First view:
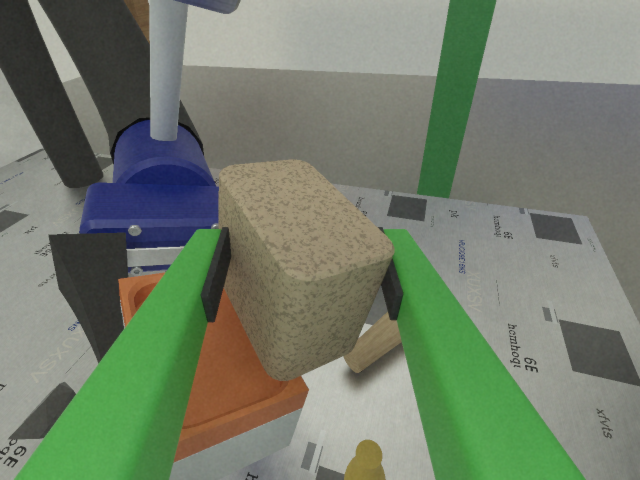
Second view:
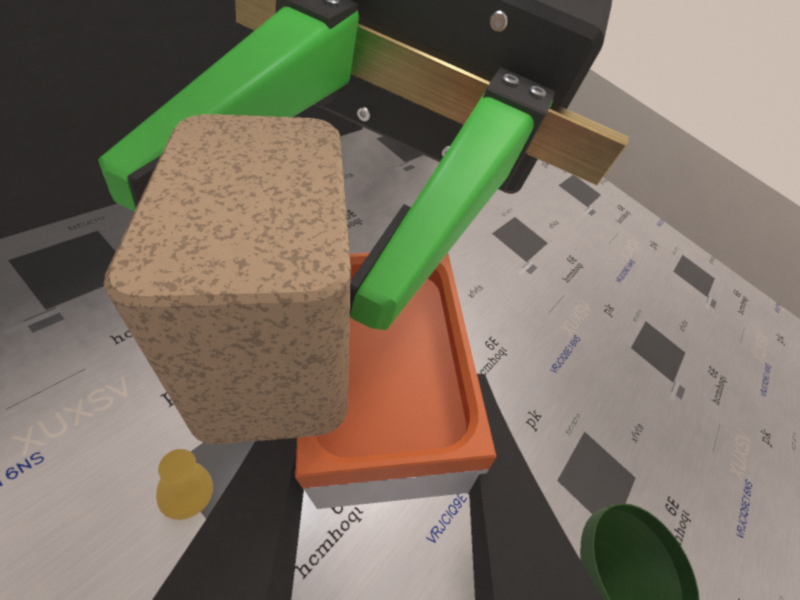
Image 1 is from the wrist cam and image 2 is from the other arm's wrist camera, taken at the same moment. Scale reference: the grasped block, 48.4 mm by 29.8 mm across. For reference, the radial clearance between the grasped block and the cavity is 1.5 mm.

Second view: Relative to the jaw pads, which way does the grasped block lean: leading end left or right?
right
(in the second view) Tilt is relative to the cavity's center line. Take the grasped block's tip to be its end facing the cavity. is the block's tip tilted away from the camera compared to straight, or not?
no
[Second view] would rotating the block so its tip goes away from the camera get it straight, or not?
yes
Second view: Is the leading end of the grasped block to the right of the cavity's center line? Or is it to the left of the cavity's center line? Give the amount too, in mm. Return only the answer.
left, 23.8 mm
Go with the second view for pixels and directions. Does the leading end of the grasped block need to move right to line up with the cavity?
yes
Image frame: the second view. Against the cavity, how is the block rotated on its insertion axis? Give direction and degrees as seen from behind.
Anticlockwise 2°
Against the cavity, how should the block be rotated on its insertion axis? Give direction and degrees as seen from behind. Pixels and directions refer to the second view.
Clockwise 2°
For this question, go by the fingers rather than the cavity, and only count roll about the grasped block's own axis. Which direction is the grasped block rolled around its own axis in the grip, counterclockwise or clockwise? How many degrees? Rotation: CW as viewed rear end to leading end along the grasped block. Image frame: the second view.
counterclockwise, 29°
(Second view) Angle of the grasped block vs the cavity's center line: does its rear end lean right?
yes
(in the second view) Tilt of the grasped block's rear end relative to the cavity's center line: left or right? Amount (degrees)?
right, 6°
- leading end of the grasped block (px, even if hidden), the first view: (282, 305)
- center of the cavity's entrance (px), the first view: (205, 328)
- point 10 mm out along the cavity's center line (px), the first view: (208, 303)
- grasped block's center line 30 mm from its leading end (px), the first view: (296, 233)
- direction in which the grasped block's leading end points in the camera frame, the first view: [-0.18, 0.78, 0.60]
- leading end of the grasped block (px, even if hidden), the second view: (277, 338)
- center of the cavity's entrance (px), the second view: (385, 339)
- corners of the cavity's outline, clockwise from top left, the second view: (316, 263), (437, 255), (477, 442), (311, 458)
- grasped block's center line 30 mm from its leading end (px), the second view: (257, 232)
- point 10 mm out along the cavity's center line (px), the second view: (384, 314)
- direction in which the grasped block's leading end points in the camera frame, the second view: [-0.10, 0.67, 0.73]
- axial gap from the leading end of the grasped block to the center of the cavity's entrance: 3.0 mm
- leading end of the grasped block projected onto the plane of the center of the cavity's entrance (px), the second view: (279, 345)
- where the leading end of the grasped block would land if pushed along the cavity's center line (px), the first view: (280, 312)
